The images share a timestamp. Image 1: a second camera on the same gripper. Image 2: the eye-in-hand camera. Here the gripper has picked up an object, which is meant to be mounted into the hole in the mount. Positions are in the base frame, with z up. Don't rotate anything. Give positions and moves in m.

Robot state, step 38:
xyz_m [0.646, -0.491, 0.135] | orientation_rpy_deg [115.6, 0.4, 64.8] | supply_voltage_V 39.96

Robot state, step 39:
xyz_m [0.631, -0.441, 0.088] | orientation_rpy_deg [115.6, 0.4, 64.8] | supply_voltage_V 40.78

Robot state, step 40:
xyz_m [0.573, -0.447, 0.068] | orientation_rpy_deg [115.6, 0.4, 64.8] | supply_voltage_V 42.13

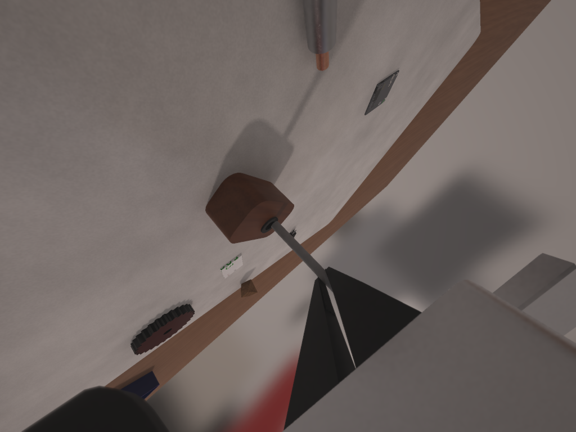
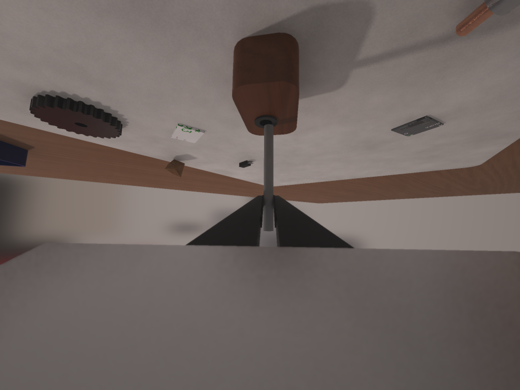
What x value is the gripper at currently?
0.573 m
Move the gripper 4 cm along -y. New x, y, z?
[0.573, -0.487, 0.068]
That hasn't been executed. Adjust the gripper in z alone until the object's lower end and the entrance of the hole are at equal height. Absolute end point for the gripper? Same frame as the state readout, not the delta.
[0.573, -0.447, 0.068]
